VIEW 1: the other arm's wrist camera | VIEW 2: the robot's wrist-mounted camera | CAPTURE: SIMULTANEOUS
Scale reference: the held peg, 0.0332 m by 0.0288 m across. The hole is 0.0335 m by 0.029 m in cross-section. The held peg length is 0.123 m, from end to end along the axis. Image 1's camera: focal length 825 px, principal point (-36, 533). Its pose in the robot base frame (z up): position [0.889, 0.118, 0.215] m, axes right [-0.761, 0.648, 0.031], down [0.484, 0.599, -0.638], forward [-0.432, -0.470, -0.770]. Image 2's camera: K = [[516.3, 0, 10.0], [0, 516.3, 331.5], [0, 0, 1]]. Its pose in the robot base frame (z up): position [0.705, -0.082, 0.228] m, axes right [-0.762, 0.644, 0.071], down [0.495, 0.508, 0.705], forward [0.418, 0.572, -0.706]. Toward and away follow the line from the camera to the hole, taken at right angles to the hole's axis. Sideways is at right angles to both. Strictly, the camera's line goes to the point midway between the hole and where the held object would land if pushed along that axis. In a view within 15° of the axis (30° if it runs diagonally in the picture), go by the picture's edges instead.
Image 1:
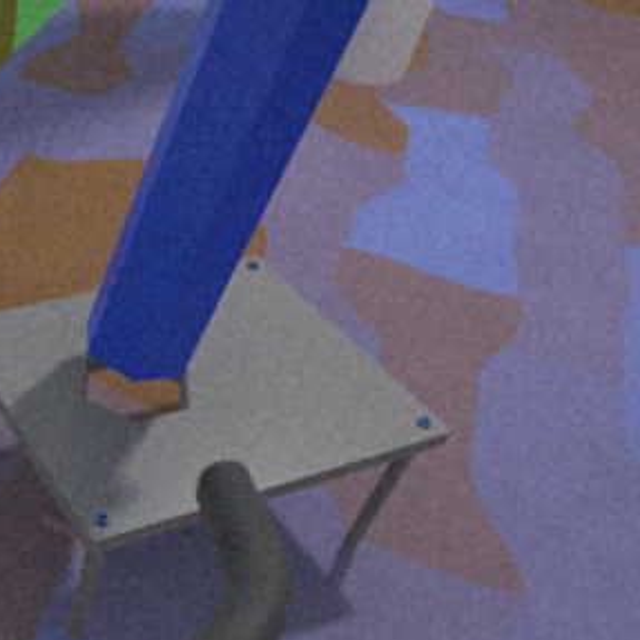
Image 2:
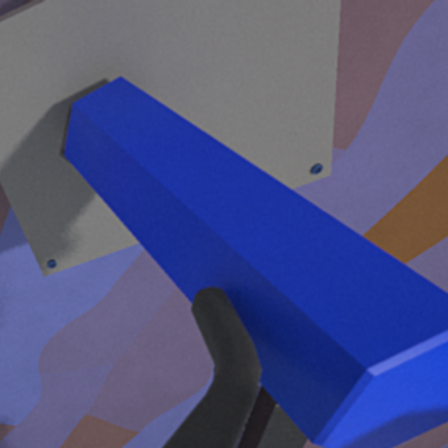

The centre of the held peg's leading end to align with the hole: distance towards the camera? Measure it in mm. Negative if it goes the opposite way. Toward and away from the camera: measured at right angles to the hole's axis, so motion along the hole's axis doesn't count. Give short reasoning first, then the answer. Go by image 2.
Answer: Image 2: leading end at (108, 129), hole at (107, 135)
Image 1: leading end at (132, 351), hole at (136, 382)
Let g be the gap along the axis, d the offset away from image 2's camera, and s the offset to the right in image 2
s ≈ 0.9 mm
In image 2 it looks -1.5 mm out along the axis: 0.47 g + 0.88 d = -1.5
In image 1 it looks 8.5 mm out along the axis: 0.78 g - 0.42 d + 0.46 s = 8.5
Solving: g = 7.3 mm, d = -5.6 mm
=> -5.6
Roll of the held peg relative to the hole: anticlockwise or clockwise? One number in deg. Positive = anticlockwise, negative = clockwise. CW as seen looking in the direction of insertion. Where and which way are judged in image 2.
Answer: 2
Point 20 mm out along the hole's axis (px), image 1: (150, 327)
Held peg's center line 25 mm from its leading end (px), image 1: (164, 276)
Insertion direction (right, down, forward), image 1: [-0.03, 0.64, 0.77]
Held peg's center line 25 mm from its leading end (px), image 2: (141, 158)
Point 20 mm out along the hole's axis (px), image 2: (120, 162)
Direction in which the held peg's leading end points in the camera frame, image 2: [-0.26, -0.63, 0.73]
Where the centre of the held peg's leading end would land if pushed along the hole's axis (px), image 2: (103, 120)
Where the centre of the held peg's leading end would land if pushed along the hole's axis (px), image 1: (127, 371)
